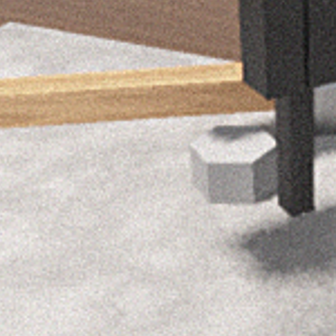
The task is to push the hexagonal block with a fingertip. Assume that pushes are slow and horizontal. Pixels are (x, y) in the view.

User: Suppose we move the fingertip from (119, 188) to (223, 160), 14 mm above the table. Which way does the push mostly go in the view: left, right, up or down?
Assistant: right

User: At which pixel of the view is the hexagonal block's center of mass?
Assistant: (234, 164)

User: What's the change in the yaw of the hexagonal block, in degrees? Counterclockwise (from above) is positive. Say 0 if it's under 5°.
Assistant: 0
